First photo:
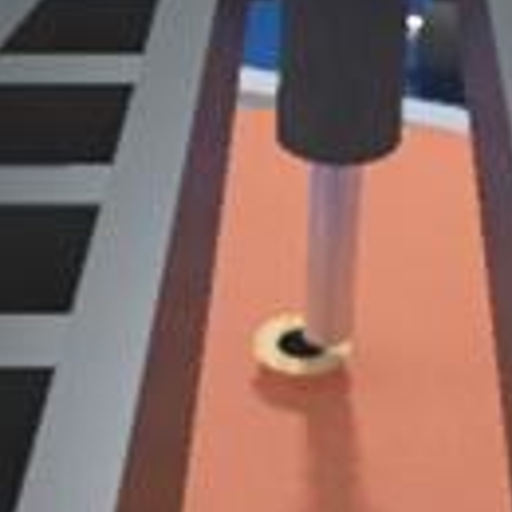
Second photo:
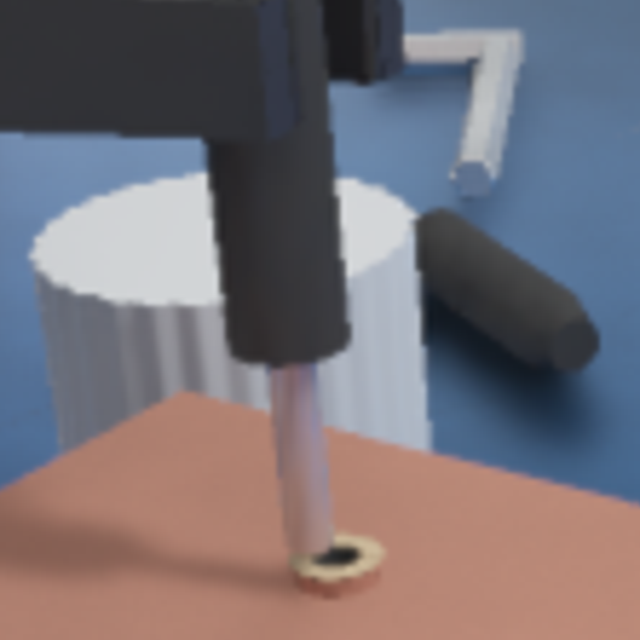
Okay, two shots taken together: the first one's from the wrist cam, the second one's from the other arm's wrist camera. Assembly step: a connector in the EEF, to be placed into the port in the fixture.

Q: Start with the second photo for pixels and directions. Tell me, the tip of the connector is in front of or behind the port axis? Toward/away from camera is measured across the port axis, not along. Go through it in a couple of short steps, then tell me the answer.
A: The second photo: tip at (310, 549), port at (336, 556)
The first photo: tip at (327, 338), port at (302, 344)
Let g be the gap along the axis, d the offset away from the second photo's camera, and s the offset to the right in the second photo
s ≈ -2.0 mm
In the second photo it looks 0.8 mm out along the axis: 0.89 g + 0.45 d = 0.8
In the first photo it looks 2.0 mm across the axis (right is positive): -0.84 d - 0.53 s = 2.0
Solving: g = 1.5 mm, d = -1.1 mm
Answer: in front

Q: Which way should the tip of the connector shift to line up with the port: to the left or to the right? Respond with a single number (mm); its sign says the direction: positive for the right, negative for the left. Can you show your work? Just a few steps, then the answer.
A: Tip at (310, 549), port at (336, 556)
Gap along the axis ≈ 1.4 mm
Pushed straight in, it lands at (312, 564)
Its miss has a component of 24.6 px to the left
Scale that way ≈ 12.33 px/mm
Offset = 24.6 / 12.33 = 2.0 mm
Answer: 2.0
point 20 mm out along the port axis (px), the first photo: (313, 119)
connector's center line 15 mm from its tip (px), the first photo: (336, 169)
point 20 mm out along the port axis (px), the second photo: (313, 328)
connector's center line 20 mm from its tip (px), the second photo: (286, 318)
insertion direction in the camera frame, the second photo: [0.04, 0.86, 0.51]
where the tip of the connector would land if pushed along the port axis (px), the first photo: (326, 353)

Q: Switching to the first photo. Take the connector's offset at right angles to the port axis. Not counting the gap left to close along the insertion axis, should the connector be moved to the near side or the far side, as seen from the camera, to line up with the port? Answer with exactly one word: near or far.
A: far

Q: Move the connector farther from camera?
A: Yes
